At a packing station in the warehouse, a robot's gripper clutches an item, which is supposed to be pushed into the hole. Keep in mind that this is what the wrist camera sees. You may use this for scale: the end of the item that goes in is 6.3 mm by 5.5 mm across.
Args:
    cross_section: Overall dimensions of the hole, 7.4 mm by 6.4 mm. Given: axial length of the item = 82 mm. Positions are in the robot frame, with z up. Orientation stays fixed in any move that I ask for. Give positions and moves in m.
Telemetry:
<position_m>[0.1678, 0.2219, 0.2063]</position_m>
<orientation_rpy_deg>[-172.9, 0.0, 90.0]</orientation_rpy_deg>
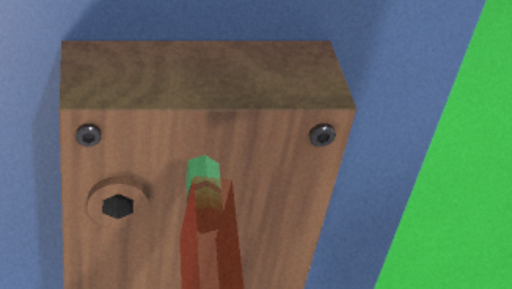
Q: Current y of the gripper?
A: 0.2219
